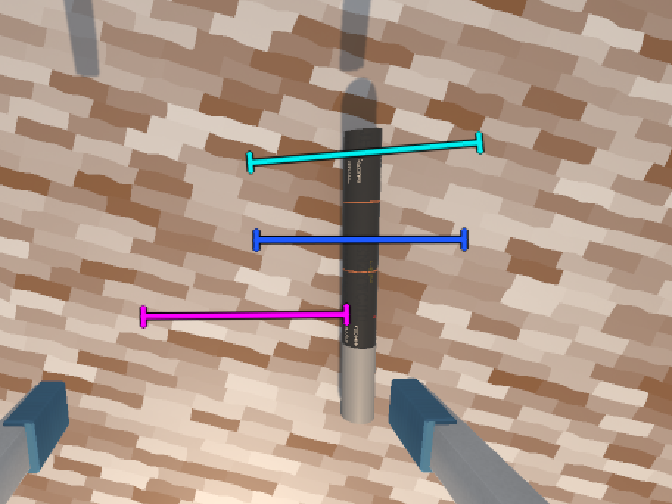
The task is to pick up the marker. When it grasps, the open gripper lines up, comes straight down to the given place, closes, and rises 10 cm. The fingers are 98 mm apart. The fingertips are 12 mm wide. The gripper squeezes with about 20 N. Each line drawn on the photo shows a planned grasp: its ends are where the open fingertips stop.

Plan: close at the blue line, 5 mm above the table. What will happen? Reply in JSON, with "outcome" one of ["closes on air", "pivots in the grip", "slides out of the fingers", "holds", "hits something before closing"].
{"outcome": "holds"}
